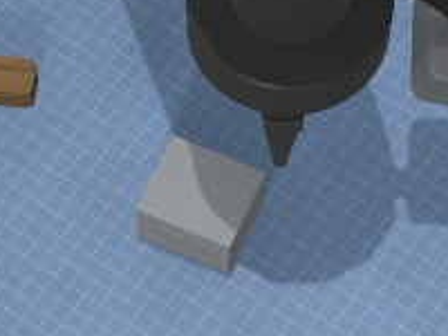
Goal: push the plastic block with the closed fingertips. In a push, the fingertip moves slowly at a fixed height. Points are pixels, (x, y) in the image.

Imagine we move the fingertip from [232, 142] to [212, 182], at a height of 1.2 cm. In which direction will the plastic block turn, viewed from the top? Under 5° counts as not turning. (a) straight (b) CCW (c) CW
a
